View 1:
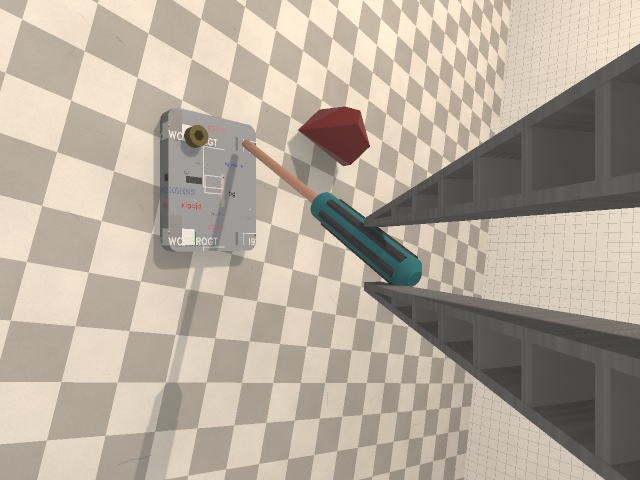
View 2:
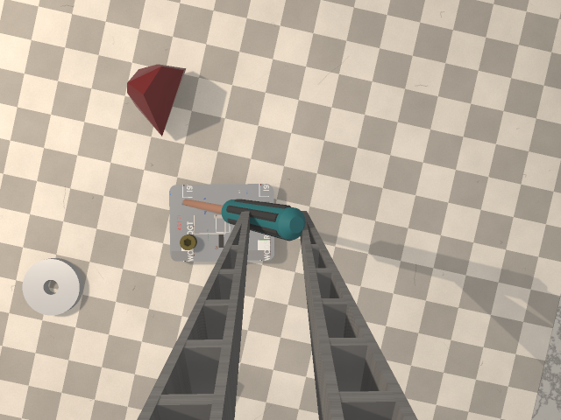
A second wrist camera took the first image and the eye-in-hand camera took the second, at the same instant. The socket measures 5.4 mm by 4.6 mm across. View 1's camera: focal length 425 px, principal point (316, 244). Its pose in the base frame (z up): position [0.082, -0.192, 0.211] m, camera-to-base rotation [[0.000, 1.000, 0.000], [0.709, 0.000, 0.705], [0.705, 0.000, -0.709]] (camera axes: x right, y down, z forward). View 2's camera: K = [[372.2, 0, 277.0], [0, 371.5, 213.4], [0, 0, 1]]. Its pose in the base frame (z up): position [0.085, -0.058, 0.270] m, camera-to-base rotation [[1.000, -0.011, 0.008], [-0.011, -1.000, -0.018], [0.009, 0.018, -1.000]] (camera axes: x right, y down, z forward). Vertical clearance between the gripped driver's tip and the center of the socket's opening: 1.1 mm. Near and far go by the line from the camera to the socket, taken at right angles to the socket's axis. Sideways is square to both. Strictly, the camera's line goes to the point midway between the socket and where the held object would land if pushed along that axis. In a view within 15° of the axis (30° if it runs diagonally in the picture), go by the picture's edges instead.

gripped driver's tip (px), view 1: (245, 143)
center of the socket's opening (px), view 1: (199, 135)
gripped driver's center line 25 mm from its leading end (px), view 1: (266, 159)
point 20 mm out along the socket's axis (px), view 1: (220, 127)
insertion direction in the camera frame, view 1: [-0.70, 0.00, 0.71]
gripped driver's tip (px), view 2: (185, 202)
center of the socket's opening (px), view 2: (187, 242)
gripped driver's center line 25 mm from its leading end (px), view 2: (197, 204)
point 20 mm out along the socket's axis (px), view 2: (180, 245)
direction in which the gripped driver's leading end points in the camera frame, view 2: [-0.52, -0.09, 0.85]
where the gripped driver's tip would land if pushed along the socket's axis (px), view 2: (186, 202)
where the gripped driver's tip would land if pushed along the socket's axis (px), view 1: (244, 143)
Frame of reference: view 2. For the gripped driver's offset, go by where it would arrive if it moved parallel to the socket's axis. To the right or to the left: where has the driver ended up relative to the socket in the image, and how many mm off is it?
To the left, 1 mm
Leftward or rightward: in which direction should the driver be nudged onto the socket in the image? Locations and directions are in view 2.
Rightward
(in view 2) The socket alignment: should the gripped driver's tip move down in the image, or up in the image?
down
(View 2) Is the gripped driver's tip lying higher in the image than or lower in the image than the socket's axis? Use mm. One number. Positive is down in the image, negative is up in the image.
-28
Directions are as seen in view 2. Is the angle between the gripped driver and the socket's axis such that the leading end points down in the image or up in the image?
up
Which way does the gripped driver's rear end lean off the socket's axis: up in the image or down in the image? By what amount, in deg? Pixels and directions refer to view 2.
4 degrees down
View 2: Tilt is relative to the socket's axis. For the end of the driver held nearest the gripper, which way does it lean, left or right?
right
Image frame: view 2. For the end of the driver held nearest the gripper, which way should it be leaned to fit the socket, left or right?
left
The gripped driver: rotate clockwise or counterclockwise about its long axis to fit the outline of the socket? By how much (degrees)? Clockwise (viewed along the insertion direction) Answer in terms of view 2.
Hard to tell from this view: probably between 8 degrees clockwise and 20 degrees counterclockwise. A closer look or another angle would help.
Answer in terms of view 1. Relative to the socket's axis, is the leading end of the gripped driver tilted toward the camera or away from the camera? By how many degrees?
18 degrees away
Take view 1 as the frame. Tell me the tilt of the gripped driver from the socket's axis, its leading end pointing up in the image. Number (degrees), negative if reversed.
26
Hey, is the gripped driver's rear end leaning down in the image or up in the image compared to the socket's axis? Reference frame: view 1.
down
